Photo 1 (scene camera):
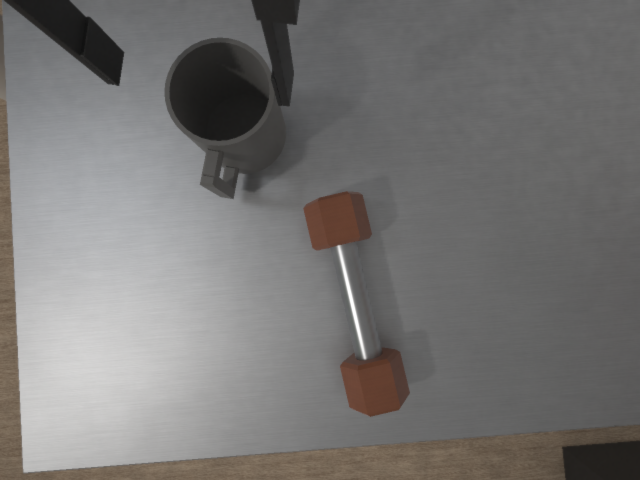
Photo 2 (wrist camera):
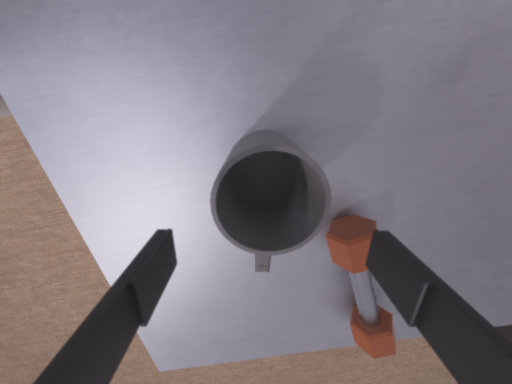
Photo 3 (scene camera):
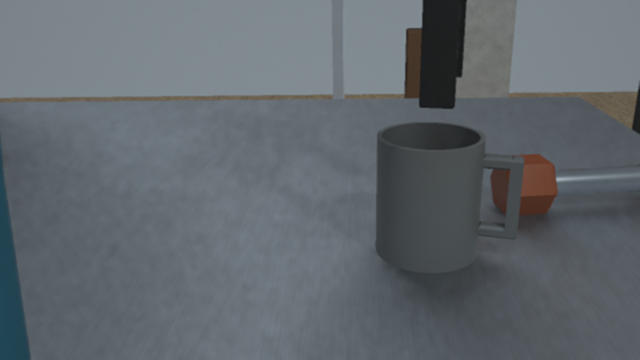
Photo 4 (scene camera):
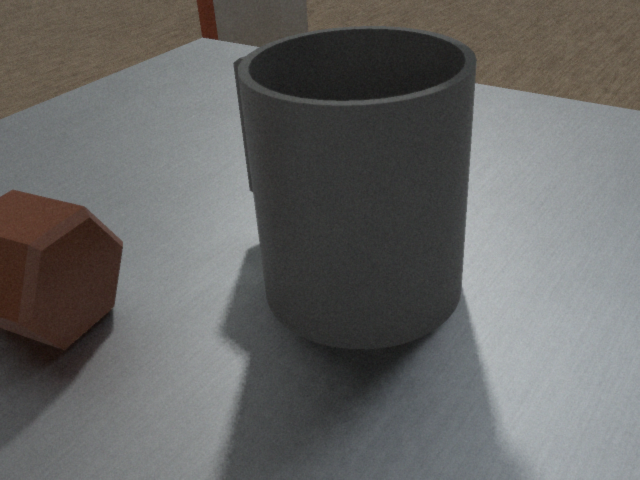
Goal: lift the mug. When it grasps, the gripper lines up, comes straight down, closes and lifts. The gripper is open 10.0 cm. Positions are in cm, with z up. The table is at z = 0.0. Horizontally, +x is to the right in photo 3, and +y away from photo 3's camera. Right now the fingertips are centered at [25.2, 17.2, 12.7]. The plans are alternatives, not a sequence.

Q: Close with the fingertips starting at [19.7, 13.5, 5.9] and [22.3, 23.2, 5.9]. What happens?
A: It slips out as the fingers close.

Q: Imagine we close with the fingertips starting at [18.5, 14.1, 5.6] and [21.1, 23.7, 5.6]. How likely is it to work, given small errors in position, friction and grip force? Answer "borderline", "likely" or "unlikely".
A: unlikely

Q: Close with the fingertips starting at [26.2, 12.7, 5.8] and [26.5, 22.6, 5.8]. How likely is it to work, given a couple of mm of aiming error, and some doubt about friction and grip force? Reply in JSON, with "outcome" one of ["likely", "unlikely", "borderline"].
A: {"outcome": "likely"}

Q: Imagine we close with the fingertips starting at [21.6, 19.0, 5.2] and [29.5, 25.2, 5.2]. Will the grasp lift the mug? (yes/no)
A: no

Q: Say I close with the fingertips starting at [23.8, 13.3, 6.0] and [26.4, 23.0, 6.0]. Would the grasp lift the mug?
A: Yes

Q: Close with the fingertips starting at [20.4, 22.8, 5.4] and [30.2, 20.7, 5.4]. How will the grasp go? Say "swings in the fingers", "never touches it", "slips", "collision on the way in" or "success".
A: slips
